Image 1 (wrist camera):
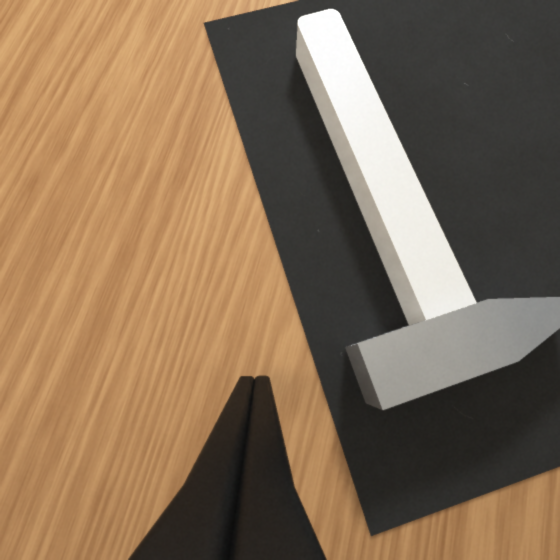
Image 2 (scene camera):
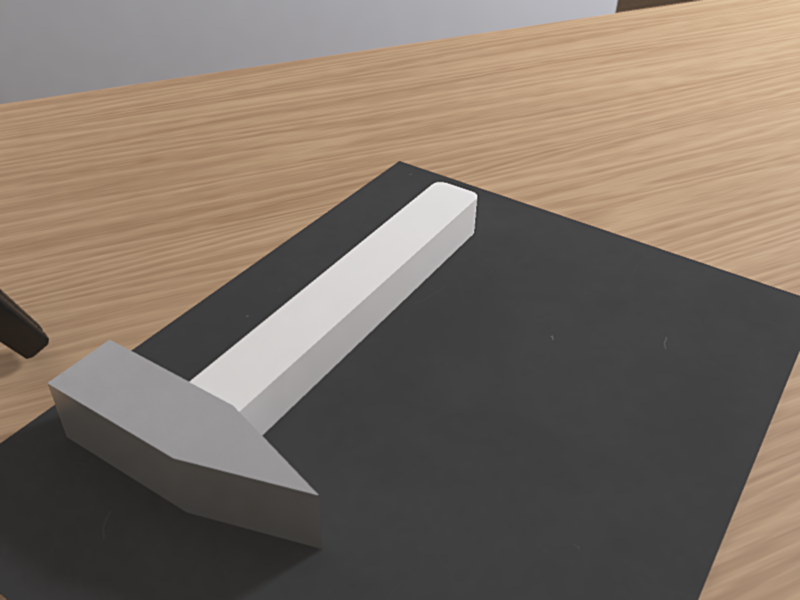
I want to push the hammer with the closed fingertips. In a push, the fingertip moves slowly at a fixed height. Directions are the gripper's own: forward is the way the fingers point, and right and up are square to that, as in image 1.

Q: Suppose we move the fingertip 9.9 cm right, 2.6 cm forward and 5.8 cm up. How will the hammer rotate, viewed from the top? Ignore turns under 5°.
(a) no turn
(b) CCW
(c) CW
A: c
